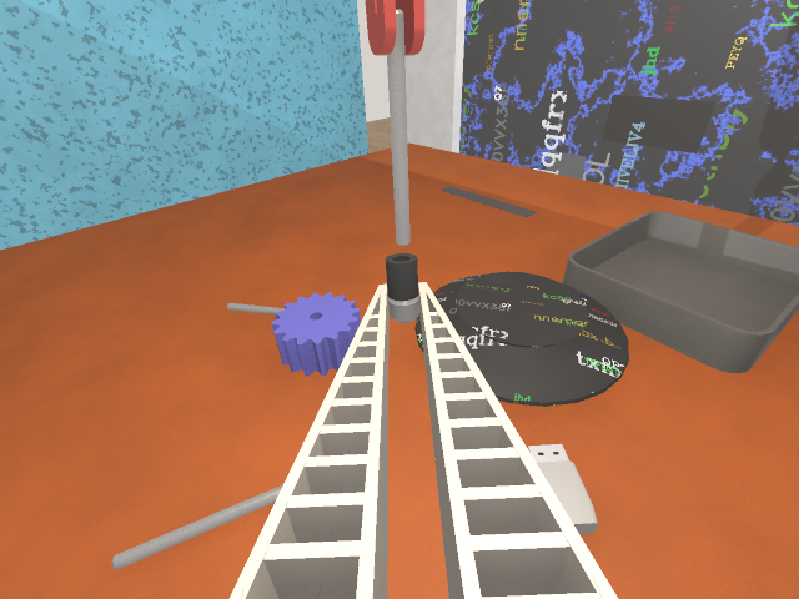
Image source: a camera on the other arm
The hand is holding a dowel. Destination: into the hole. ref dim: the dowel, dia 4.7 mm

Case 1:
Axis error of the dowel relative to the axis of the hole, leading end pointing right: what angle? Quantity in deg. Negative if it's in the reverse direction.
-1
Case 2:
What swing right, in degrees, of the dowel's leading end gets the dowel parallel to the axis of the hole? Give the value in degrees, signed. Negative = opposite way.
1
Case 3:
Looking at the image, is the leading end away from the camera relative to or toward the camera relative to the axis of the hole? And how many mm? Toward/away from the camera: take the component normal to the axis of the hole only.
2.0 mm toward
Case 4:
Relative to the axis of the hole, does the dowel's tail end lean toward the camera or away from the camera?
Toward
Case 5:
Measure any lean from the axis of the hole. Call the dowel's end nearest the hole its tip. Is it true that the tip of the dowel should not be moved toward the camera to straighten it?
No
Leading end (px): (403, 243)
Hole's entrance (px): (401, 258)
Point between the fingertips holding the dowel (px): (397, 54)
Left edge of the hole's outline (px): (392, 258)
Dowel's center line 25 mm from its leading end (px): (400, 170)
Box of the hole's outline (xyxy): [392, 255, 410, 261]
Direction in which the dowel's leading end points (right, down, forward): [0.04, 0.81, 0.59]
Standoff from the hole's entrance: 5.7 mm
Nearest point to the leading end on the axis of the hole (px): (400, 242)
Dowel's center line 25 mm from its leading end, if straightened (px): (399, 167)
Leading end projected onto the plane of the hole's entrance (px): (404, 259)
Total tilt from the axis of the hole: 11°
